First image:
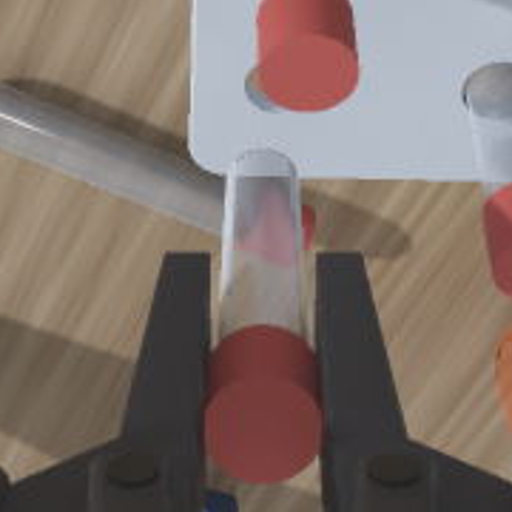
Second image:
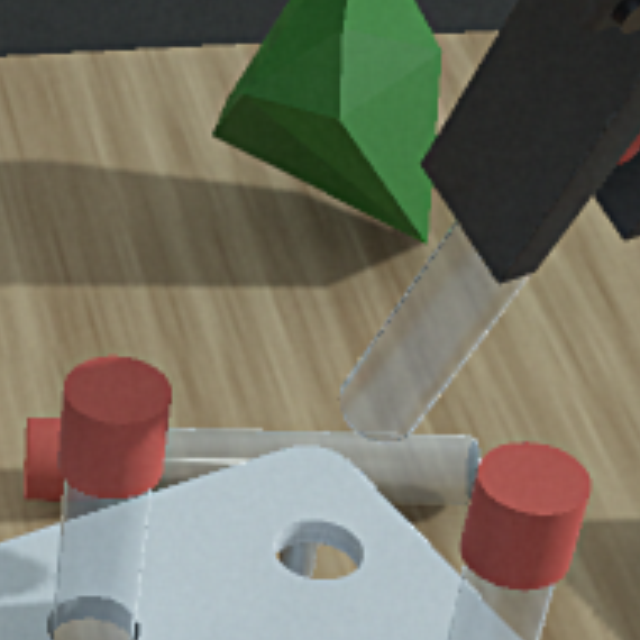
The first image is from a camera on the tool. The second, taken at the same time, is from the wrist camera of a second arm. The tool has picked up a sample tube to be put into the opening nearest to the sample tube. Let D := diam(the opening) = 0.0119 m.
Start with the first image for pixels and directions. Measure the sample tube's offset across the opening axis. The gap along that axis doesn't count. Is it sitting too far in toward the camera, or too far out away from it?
Too far in toward the camera
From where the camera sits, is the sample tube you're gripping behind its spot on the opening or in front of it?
In front
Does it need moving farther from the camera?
Yes.
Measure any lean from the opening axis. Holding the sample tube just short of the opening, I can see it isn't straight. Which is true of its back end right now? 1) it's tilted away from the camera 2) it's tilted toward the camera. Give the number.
2
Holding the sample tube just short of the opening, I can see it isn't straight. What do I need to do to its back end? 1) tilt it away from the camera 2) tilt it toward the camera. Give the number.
1
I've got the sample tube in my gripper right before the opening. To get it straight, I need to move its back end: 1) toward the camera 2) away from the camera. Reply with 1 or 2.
2
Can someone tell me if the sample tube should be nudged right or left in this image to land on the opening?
It should be nudged right.
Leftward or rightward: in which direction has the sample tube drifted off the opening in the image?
Leftward
